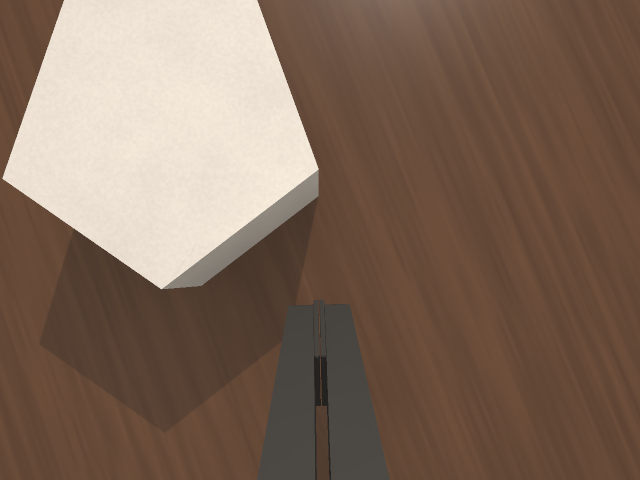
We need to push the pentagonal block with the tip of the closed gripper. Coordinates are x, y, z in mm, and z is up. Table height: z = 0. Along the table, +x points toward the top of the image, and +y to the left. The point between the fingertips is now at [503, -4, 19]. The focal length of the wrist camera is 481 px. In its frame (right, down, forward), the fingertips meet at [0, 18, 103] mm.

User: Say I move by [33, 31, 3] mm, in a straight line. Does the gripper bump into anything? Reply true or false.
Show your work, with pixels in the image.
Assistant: Path of the gripper's tip: [319, 325] to [173, 170]
Height above the table: 19 mm to 21 mm
After 18 mm, a finger hits the pentagonal block at [228, 242].
Answer: true
